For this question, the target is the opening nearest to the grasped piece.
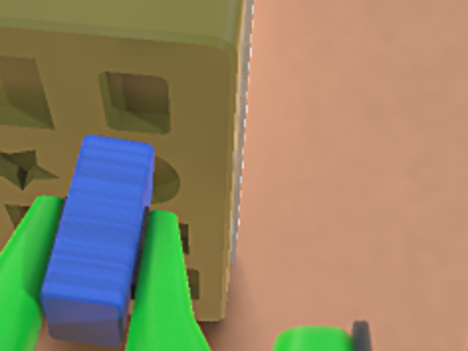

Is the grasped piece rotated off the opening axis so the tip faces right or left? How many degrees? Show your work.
Tip at [119, 166]
30 mm back along its center line: [91, 284]
If it were straight, that would be at [95, 286]
The difference has a component of 3.8 px left
At about 4.68 px/mm, that's 3.8 / 4.68 = 0.8 mm
Its rear end leans asin(0.8 / 30) = 2° that way, so its tip points right
Answer: right, 2°
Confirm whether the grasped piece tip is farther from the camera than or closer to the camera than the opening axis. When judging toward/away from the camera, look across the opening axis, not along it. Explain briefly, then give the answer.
Tip at [119, 166], opening at [136, 104]
Gap along the axis ≈ 23.1 mm
Pushed straight in, it lands at [135, 88]
Its miss has a component of 16.2 px closer to the camera
Scale that way ≈ 2.16 px/mm
Offset = 16.2 / 2.16 = 7.5 mm
Answer: closer
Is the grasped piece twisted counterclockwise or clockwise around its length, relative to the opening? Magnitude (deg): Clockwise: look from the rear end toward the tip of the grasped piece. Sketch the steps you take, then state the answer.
Across its tip, its midline runs from [87, 161] to [151, 171]
Matched to the opening, that would run from [88, 163] to [150, 170]
So it's rolled about 5° clockwise
Answer: clockwise, 5°
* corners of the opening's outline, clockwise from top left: [96, 70], [167, 77], [171, 135], [107, 129]
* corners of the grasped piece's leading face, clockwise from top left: [86, 133], [152, 143], [149, 196], [89, 187]
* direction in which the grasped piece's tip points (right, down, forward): [0.10, -0.79, 0.60]
